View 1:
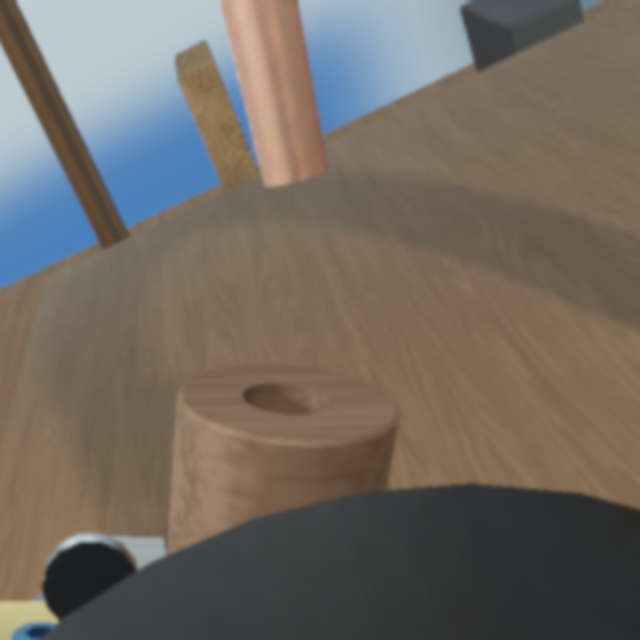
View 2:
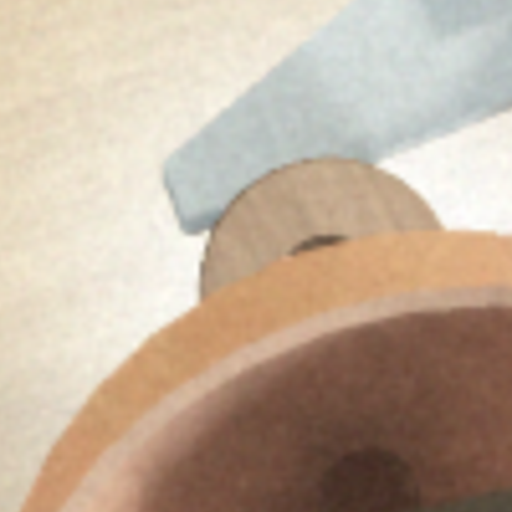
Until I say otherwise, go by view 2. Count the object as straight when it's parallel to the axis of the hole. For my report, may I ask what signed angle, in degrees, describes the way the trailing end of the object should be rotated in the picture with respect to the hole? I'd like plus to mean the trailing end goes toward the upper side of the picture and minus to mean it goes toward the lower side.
+18°

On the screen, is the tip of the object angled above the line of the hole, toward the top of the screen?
Yes

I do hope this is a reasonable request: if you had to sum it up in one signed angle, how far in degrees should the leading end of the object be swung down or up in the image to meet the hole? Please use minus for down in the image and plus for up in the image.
-18°

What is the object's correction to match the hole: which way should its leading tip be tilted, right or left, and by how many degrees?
Right, 5 degrees

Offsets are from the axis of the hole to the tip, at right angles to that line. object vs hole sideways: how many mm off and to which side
2.7 mm, left

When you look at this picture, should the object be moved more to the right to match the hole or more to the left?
right

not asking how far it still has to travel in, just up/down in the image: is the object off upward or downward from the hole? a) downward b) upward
a

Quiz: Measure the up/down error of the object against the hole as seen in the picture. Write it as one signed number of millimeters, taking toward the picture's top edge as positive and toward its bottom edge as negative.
-2.0 mm
